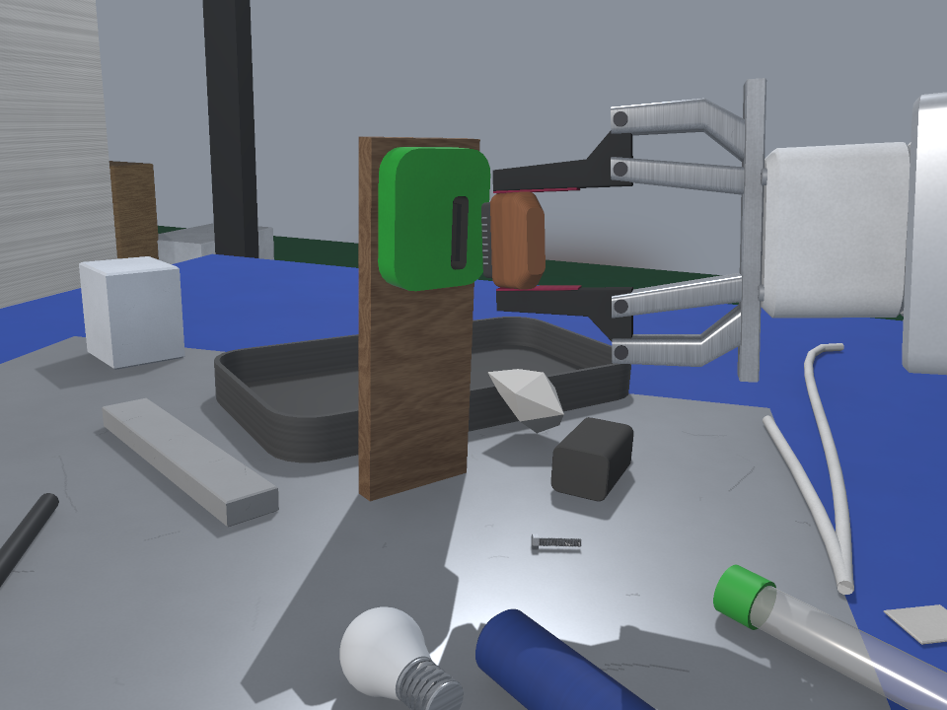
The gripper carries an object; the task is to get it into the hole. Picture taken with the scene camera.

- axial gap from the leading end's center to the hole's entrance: 18 mm
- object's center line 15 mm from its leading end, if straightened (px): (518, 246)
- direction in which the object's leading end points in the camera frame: [-0.49, -0.13, 0.86]
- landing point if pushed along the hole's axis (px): (459, 233)
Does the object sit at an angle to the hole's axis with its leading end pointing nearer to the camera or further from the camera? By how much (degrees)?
11° further
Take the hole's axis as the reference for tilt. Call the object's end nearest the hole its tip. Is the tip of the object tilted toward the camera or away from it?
away
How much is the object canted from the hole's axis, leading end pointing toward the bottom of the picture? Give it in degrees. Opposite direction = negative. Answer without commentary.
+6
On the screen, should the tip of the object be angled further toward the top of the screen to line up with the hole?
Yes
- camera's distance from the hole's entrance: 30.1 cm
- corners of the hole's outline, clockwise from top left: (452, 196), (468, 195), (466, 268), (450, 270)
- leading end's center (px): (489, 240)
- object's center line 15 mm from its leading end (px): (512, 240)
